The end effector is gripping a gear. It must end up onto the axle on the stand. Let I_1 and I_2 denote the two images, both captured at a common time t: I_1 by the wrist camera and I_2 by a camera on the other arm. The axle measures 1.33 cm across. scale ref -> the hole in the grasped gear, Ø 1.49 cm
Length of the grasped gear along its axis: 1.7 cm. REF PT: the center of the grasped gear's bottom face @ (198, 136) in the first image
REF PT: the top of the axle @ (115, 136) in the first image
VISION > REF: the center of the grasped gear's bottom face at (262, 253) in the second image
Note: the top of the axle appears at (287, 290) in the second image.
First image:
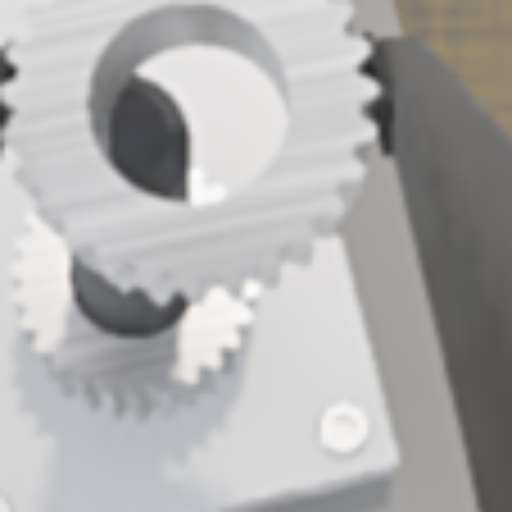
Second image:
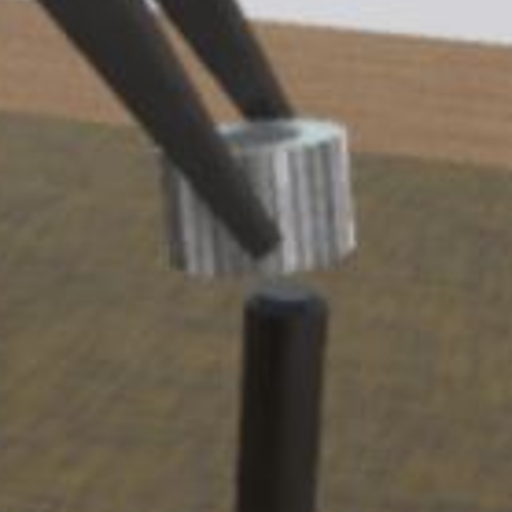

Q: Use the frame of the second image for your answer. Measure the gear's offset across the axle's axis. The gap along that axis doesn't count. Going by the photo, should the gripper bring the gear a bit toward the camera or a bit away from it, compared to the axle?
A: A bit away from the camera, 6 mm.
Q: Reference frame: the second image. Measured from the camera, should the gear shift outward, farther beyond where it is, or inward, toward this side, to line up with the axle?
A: Outward
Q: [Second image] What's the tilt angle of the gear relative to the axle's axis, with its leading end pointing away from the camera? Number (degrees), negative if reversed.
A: -4
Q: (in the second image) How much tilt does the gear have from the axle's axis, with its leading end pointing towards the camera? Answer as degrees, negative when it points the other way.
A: 4
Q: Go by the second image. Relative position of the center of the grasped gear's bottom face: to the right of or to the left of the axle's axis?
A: left
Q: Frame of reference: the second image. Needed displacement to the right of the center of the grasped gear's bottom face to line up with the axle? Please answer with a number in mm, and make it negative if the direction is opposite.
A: 4
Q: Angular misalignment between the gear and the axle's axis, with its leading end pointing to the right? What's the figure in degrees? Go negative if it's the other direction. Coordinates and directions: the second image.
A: 8
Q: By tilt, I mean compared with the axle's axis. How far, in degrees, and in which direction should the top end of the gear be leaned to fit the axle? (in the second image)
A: 8° to the right
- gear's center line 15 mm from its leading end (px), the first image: (189, 106)
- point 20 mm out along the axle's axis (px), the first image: (103, 56)
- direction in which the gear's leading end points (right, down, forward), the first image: [0.02, 0.13, 0.99]
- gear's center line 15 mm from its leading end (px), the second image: (252, 152)
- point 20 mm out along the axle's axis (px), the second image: (293, 162)
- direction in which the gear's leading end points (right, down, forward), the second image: [0.09, 0.94, 0.34]
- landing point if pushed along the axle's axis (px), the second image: (259, 303)
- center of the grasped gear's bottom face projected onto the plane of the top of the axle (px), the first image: (198, 164)
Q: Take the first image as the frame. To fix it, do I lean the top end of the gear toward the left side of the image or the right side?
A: Right side
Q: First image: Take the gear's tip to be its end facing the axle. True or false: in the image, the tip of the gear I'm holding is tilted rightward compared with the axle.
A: True
